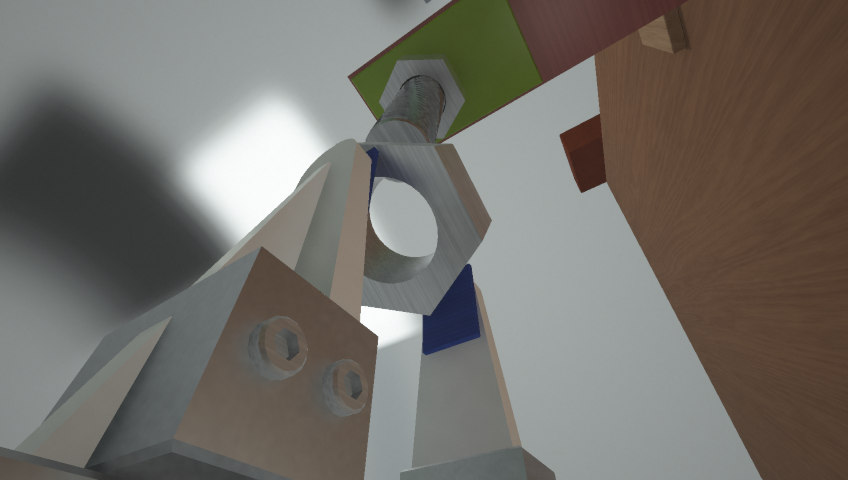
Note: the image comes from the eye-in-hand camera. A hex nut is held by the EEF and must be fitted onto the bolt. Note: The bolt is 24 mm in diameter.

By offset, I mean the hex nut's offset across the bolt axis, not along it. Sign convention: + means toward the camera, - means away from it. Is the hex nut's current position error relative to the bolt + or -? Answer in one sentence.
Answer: The error is -.

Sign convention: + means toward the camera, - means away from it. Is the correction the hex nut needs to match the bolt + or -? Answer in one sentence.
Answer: The correction is +.
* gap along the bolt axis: 32.7 mm
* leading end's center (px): (411, 214)
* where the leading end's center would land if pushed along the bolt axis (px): (423, 169)

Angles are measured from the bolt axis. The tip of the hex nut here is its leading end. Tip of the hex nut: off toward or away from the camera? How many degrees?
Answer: Away, 13°

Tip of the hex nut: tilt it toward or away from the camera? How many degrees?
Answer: Toward, 13°
